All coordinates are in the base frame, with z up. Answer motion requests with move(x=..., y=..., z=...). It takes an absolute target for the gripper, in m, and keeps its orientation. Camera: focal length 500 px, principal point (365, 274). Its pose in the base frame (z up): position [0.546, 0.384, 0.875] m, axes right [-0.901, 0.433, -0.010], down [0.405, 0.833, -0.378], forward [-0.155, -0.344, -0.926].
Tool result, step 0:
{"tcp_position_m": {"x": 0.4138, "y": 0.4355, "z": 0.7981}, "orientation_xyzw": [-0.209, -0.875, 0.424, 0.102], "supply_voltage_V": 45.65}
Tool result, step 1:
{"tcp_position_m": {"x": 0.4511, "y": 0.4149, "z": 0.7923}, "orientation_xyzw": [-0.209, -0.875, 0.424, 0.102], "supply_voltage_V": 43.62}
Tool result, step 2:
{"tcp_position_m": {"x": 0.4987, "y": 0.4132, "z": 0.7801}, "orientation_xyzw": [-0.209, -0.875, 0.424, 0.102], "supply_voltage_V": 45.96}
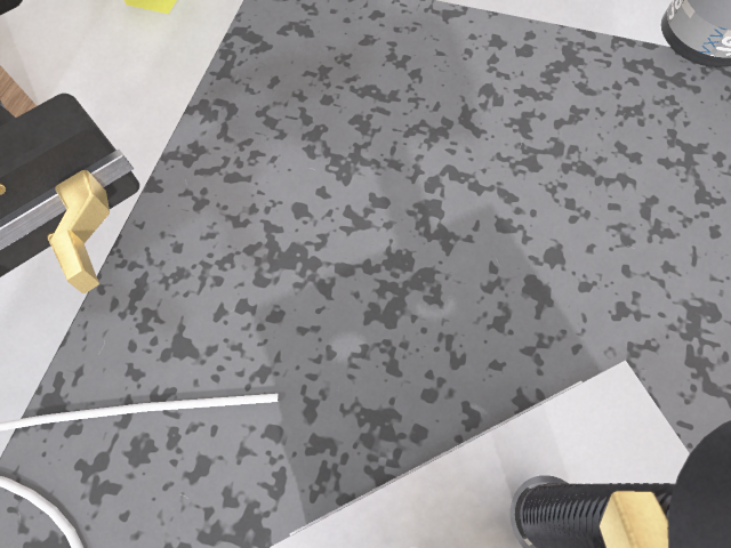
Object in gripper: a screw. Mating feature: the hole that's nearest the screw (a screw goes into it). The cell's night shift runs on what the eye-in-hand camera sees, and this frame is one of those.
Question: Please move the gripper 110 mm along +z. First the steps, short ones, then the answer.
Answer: Now at {"x": 0.4987, "y": 0.4132, "z": 0.7801}
Move by {"x": 0.0000, "y": 0.0000, "z": 0.1100}
x: 0.4987 + 0.0000 = 0.4987
y: 0.4132 + 0.0000 = 0.4132
z: 0.7801 + 0.1100 = 0.8901
So: move(x=0.4987, y=0.4132, z=0.8901)
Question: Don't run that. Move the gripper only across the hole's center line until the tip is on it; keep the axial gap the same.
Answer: move(x=0.4988, y=0.4132, z=0.7801)
